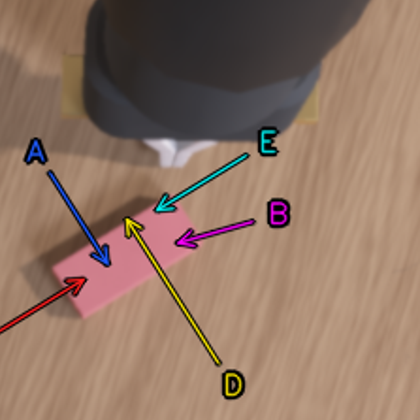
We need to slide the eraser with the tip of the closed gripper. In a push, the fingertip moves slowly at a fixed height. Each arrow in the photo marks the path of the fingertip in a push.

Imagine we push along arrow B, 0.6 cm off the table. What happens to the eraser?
It slides along with almost no turn.
